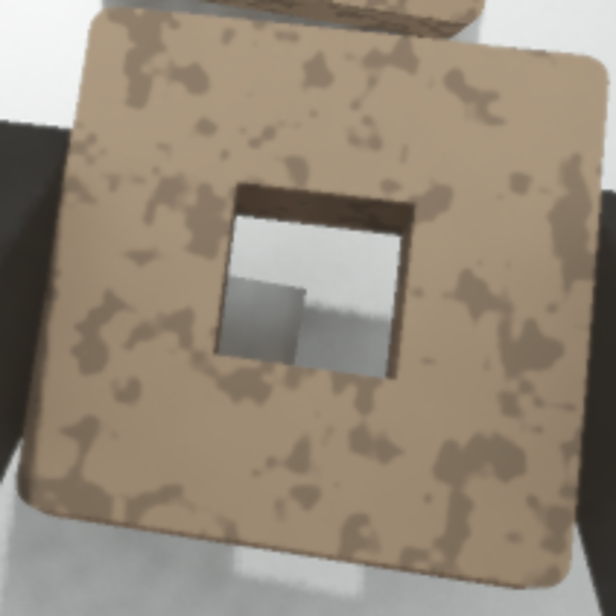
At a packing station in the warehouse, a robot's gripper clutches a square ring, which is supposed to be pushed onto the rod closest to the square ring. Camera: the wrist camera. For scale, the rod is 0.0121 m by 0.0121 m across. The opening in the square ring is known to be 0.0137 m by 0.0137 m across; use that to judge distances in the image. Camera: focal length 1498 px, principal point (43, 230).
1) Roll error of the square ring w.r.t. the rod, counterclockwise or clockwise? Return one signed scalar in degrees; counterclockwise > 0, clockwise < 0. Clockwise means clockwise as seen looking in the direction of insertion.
+2
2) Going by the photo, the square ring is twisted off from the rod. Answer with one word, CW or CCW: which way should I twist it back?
CW
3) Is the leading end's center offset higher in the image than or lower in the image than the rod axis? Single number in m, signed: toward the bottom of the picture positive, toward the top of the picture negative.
-0.0036
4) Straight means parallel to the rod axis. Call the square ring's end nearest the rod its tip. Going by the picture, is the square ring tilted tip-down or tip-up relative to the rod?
tip-down
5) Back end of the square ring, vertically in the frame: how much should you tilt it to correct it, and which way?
12°, down
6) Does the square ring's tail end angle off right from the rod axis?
no
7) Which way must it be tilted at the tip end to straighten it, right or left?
left
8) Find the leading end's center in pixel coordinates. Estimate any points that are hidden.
(308, 305)
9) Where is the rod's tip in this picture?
(233, 340)
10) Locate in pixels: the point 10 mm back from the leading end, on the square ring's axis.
(314, 280)
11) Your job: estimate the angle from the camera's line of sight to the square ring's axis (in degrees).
11 degrees
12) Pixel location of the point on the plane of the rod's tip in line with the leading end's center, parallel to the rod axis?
(284, 303)
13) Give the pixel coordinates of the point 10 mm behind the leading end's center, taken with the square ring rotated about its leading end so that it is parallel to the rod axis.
(324, 307)
